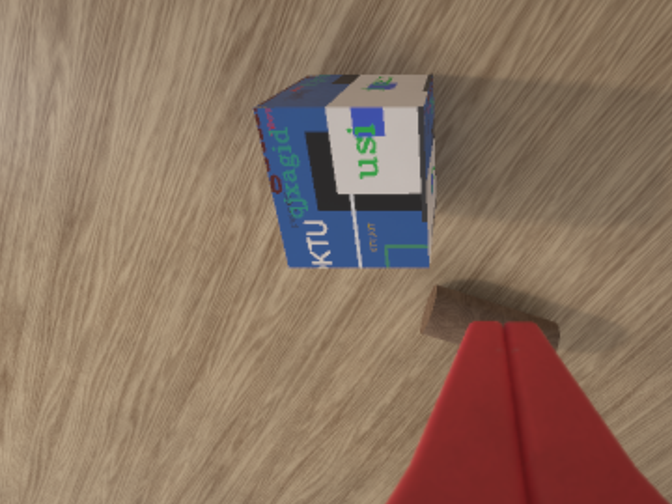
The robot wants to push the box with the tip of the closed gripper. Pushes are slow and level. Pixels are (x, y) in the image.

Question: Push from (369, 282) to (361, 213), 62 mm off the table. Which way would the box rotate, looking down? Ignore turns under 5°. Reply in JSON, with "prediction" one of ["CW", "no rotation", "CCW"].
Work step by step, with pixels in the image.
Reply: In the image, it goes mostly up.
The center of mass is at (364, 165). Projected to the push's height, it's at (357, 179).
The push's line passes through the center of mass.
Pushing up, through the center of mass, slides it with almost no turn.
Answer: {"prediction": "no rotation"}
